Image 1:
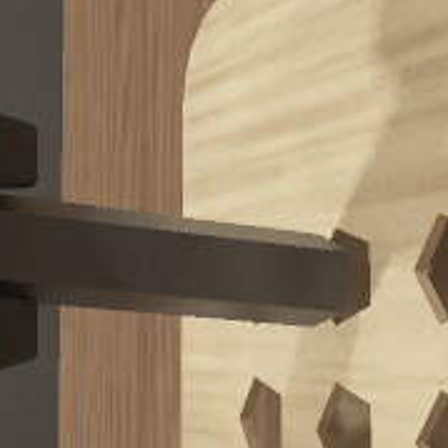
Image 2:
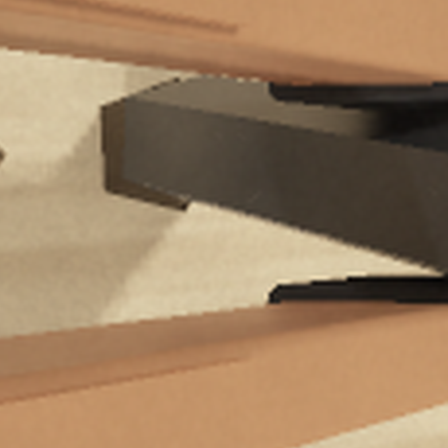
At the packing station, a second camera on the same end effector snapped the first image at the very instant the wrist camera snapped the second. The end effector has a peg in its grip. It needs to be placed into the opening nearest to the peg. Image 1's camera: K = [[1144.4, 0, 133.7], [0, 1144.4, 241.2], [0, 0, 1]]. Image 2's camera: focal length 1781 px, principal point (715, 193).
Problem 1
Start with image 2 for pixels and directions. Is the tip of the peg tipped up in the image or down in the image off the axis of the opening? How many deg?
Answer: 3.6° up
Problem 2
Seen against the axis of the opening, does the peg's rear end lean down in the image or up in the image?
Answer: Down
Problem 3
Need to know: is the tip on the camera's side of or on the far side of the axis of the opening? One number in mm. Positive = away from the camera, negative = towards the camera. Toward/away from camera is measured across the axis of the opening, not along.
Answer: 1.1
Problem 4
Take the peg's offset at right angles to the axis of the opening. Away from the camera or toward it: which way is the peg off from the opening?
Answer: away
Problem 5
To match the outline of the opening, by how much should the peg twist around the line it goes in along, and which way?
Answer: Anticlockwise, 4.0°.
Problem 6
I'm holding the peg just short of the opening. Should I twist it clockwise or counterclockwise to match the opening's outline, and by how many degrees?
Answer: Counterclockwise, 4.0 degrees.
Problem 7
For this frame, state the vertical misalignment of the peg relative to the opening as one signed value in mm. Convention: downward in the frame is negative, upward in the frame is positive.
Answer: +1.0 mm
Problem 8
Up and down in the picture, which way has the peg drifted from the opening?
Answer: Up
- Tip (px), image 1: (324, 281)
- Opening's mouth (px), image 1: (344, 276)
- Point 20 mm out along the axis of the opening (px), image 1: (236, 272)
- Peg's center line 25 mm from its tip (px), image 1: (187, 266)
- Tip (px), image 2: (179, 138)
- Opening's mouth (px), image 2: (160, 146)
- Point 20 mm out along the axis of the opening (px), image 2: (225, 149)
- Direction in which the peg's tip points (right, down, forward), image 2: [-0.61, -0.10, 0.79]
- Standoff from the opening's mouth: 3.0 mm
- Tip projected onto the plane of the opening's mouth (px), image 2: (170, 138)
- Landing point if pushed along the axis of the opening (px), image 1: (340, 281)
